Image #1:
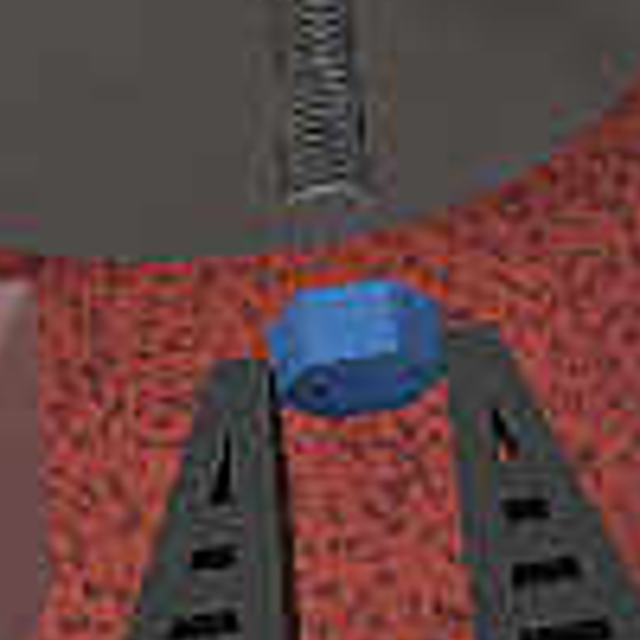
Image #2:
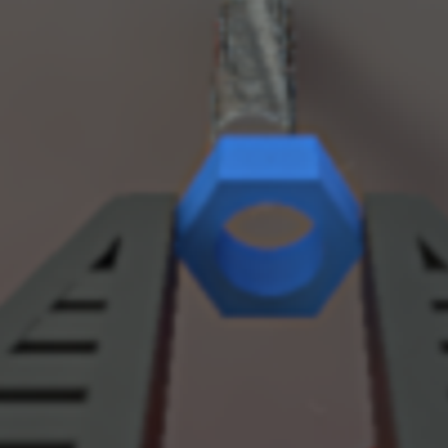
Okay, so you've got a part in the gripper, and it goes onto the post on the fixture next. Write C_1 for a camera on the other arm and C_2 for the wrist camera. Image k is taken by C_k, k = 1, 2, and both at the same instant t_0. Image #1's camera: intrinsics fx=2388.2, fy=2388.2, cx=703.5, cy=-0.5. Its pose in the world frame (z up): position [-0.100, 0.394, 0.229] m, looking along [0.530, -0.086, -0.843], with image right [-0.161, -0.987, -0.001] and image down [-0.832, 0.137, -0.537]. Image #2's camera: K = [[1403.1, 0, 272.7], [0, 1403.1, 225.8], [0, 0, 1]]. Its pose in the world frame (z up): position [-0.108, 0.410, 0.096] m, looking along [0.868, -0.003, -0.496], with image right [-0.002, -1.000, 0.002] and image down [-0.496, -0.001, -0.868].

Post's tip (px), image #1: [327, 210]
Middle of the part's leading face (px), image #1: [353, 312]
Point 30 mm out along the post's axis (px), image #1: [356, 532]
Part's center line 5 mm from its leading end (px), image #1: [359, 366]
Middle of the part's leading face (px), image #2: [268, 205]
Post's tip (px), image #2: [251, 151]
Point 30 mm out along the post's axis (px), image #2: [247, 346]
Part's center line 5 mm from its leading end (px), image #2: [269, 237]
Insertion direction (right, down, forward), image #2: [0.00, -0.50, 0.87]
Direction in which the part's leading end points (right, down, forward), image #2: [-0.01, -0.53, 0.85]
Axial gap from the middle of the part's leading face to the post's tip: 1.04 cm
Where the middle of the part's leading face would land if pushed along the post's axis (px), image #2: [268, 147]
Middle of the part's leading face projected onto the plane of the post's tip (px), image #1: [343, 206]
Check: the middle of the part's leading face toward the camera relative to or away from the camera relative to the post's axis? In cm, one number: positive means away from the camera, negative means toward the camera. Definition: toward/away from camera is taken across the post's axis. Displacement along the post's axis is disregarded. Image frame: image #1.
-0.05
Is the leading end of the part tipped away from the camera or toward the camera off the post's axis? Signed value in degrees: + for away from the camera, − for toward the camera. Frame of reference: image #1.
-2
